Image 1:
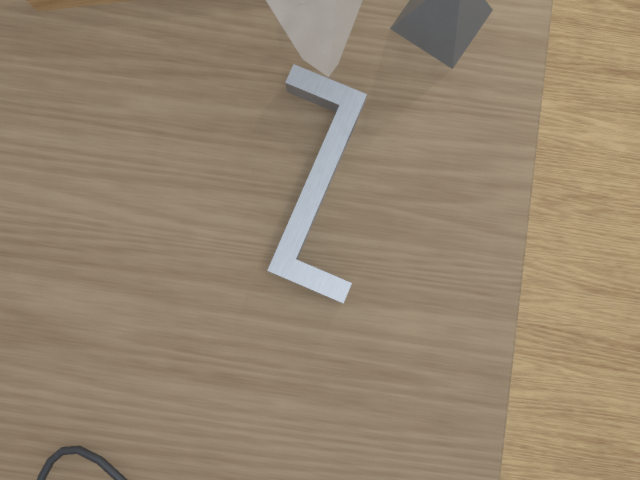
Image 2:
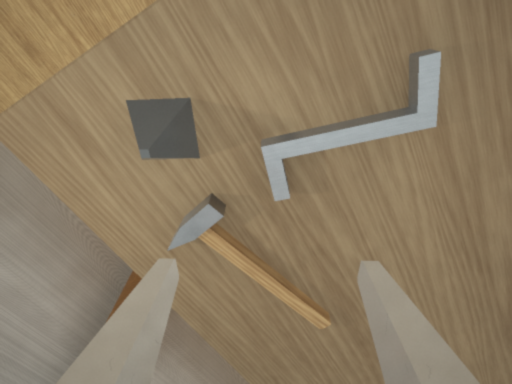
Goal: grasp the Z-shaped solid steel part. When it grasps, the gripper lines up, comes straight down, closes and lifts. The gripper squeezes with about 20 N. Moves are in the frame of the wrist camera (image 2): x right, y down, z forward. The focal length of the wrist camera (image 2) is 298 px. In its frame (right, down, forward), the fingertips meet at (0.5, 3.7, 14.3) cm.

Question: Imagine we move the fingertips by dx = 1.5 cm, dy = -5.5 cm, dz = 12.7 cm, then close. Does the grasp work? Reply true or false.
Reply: false

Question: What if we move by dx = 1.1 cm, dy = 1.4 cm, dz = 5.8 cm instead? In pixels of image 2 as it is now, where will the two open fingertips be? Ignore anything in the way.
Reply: (216, 266) and (345, 267)

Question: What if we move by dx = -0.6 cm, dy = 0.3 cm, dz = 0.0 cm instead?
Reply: (165, 273) and (346, 275)
